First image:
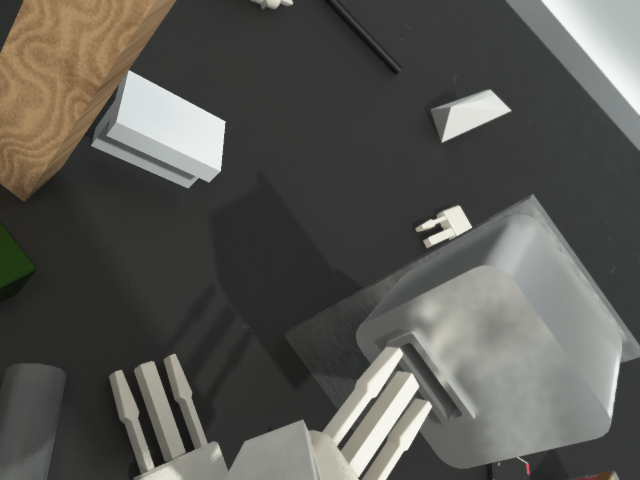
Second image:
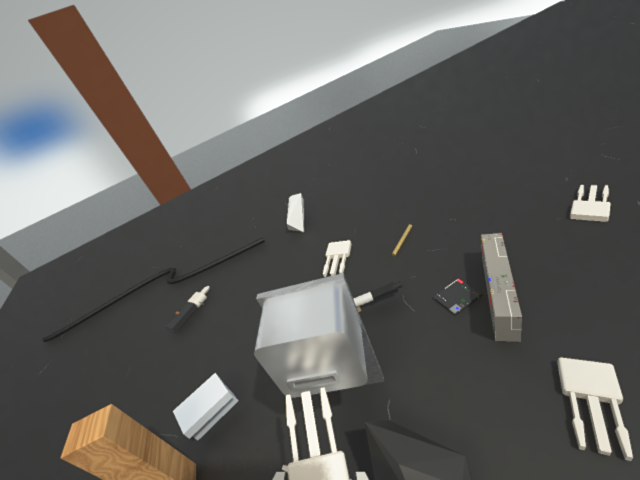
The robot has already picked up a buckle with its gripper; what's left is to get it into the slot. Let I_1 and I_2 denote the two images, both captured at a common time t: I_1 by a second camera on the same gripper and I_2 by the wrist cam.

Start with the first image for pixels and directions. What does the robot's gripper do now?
Tilt the buckle's rear end 17 deg nearer to the camera, pivoting on its leading end. Turn it 18 deg anticlockwise, as seen from its rear end. Move the buckle 5 mm to the right and 2 mm further from the camera. Then guide it straight in.
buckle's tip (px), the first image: (409, 377)
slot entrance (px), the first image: (429, 381)
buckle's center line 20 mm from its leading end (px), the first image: (367, 437)
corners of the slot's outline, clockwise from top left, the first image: (395, 348), (410, 342), (463, 415), (447, 420)
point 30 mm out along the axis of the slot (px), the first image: (383, 459)
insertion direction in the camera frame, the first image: [0.49, -0.39, 0.78]
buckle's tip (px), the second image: (305, 392)
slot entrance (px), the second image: (313, 382)
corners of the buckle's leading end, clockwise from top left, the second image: (285, 395), (324, 387), (324, 390), (286, 397)
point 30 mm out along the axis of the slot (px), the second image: (312, 443)
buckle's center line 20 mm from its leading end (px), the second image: (312, 435)
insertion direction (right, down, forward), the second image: [0.00, -0.58, 0.81]
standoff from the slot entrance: 5 mm
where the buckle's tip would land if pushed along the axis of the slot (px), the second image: (305, 384)
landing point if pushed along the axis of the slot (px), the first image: (415, 367)

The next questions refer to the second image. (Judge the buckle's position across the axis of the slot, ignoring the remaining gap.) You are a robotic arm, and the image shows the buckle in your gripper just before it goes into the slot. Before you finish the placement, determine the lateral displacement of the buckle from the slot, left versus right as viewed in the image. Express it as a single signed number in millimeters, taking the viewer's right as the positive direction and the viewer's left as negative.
-4 mm
